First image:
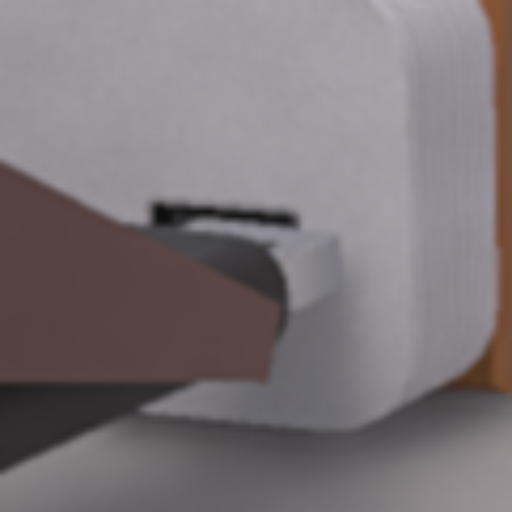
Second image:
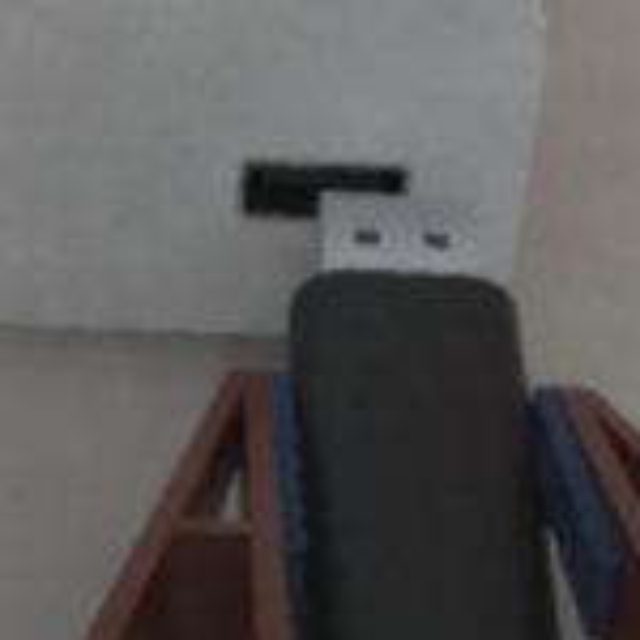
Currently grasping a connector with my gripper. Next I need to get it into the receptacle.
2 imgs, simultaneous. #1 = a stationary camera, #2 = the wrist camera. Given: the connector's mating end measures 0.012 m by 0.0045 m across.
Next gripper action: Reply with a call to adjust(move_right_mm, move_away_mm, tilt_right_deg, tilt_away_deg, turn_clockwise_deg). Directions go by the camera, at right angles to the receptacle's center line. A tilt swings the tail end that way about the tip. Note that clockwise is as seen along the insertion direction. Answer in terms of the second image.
adjust(-5.5, -1.0, 0, 0, -1)
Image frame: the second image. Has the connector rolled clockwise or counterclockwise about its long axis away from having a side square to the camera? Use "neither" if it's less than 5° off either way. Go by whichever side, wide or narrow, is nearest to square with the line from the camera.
Clockwise
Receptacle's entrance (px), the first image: [223, 238]
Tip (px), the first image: [272, 254]
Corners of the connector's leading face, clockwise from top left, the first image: [201, 218], [343, 233], [343, 291], [202, 275]
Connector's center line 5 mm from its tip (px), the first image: [238, 268]
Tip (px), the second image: [394, 217]
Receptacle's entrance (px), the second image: [323, 192]
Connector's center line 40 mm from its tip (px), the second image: [422, 596]
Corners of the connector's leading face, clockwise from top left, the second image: [320, 189], [475, 198], [467, 244], [315, 236]
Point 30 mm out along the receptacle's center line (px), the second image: [330, 454]
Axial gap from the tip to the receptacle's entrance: 0.25 cm
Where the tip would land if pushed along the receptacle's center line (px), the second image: [393, 198]
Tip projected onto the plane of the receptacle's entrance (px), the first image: [288, 248]
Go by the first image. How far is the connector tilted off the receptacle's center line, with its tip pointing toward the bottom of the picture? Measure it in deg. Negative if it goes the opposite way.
0
